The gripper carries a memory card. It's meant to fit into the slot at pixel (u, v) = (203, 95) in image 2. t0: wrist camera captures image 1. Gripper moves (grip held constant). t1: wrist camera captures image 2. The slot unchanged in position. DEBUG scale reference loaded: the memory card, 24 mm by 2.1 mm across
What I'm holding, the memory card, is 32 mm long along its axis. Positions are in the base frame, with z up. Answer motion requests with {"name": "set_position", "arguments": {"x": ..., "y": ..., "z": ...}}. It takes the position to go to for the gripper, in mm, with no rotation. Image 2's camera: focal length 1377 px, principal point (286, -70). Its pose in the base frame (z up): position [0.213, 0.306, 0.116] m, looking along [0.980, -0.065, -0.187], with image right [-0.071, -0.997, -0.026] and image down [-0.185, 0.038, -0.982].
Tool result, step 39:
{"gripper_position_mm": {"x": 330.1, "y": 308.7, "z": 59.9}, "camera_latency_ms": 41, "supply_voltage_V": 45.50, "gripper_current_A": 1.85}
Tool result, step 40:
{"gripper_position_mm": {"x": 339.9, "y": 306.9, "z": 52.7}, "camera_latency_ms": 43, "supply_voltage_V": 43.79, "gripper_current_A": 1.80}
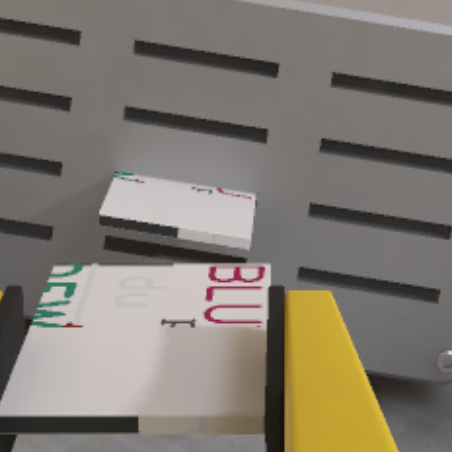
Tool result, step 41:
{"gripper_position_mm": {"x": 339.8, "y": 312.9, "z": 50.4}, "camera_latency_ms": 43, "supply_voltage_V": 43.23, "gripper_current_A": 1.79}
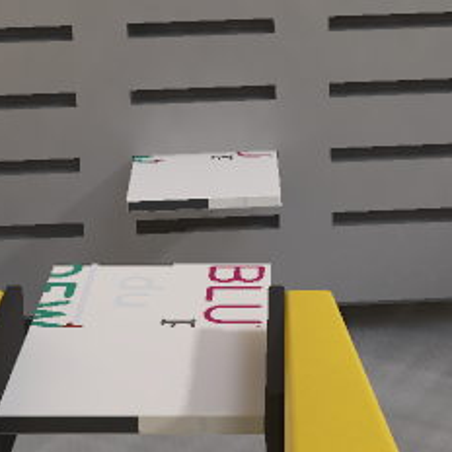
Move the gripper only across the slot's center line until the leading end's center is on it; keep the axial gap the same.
{"name": "set_position", "arguments": {"x": 339.7, "y": 309.8, "z": 46.3}}
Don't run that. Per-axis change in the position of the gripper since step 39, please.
{"x": 9.7, "y": 4.2, "z": -9.5}
